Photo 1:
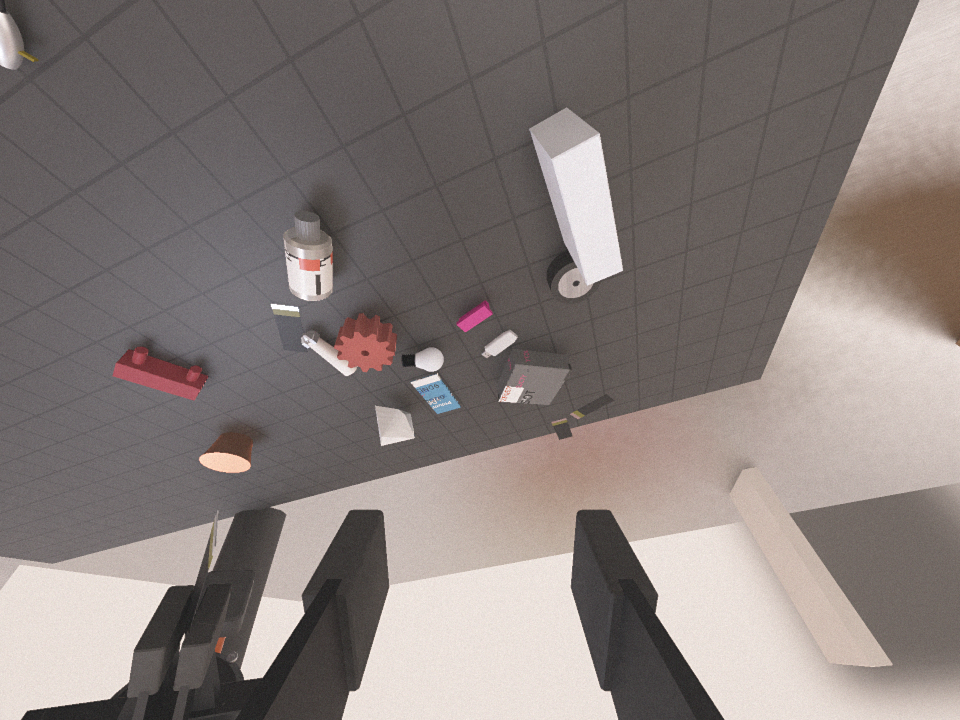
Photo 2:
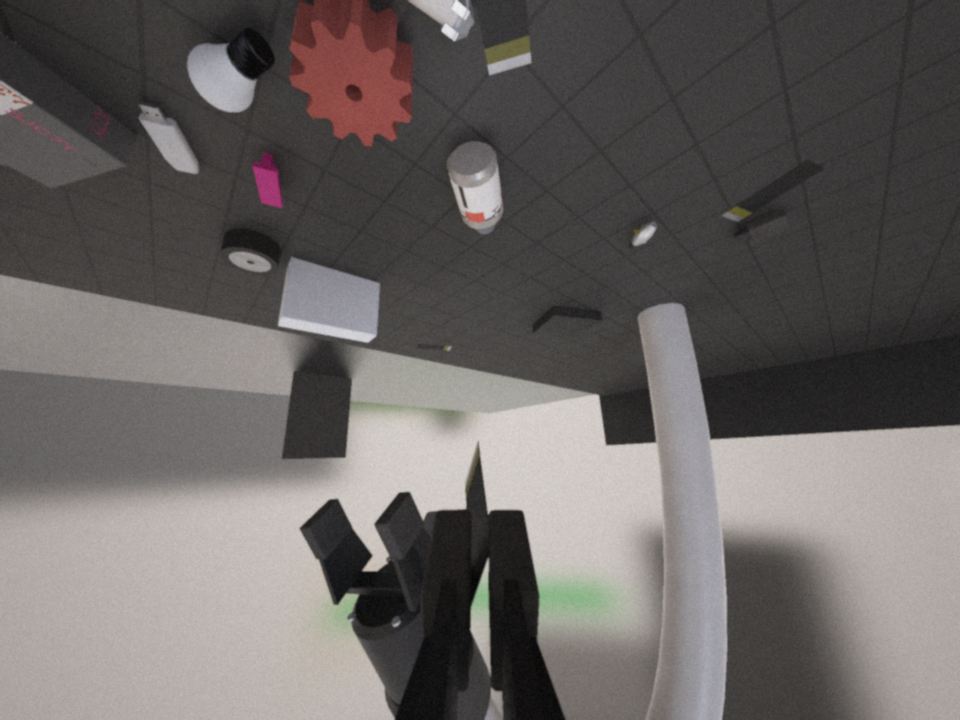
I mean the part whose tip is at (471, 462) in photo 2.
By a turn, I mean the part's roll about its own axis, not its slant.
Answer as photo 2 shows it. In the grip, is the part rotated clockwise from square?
Yes
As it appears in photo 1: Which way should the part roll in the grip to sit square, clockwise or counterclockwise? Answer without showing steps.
Clockwise
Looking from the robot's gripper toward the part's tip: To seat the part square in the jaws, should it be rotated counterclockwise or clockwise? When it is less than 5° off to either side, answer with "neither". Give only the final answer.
Counterclockwise
